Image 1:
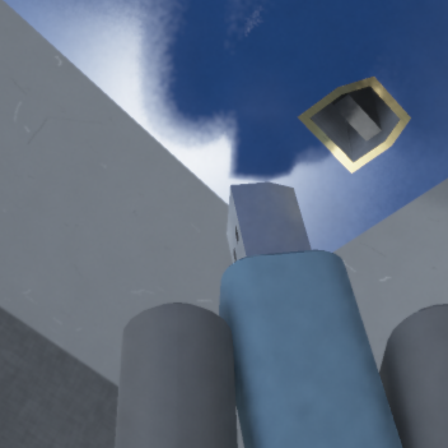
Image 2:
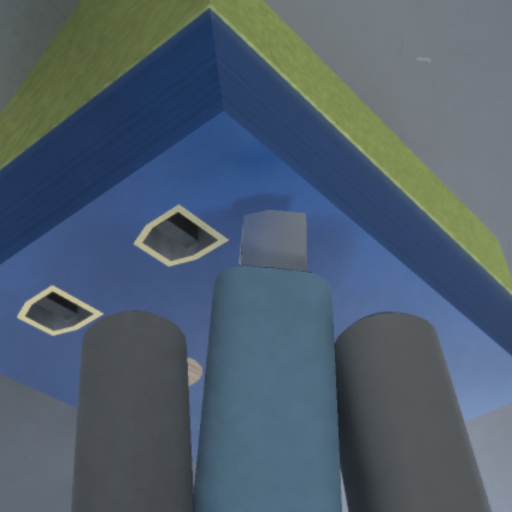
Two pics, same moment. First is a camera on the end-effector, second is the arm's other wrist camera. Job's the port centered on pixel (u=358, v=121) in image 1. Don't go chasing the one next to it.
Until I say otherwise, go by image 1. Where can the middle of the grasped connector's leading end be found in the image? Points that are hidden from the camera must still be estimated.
(259, 206)
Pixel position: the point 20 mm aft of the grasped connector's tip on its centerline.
(295, 348)
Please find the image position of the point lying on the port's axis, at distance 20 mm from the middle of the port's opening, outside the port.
(380, 230)
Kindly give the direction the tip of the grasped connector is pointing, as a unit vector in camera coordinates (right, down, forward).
[-0.14, -0.74, 0.66]
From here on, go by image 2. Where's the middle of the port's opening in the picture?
(177, 239)
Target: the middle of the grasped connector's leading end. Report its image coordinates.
(271, 234)
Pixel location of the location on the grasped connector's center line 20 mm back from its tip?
(268, 356)
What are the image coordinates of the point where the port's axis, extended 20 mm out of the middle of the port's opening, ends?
(187, 368)
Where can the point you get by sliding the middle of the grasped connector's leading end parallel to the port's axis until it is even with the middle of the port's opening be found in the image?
(265, 197)
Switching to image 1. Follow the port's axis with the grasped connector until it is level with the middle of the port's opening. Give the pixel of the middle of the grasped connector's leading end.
(258, 175)
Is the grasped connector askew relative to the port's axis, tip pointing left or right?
Left
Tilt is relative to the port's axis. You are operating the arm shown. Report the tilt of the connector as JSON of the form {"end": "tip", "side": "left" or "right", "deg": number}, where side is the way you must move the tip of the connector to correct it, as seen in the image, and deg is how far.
{"end": "tip", "side": "right", "deg": 7}
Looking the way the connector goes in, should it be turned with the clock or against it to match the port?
Against it
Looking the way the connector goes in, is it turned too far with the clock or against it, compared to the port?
With it
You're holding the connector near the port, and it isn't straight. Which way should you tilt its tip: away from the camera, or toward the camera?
away
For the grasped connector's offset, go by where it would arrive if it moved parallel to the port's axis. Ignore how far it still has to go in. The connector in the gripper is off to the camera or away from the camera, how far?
Away from the camera, 5.6 mm.
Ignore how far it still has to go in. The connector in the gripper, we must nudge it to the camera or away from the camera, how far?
To the camera, 5.6 mm.
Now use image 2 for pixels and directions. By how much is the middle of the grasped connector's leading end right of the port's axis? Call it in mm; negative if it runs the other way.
12.1
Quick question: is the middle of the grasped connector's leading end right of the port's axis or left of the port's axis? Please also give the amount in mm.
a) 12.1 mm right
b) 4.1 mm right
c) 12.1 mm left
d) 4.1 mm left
a
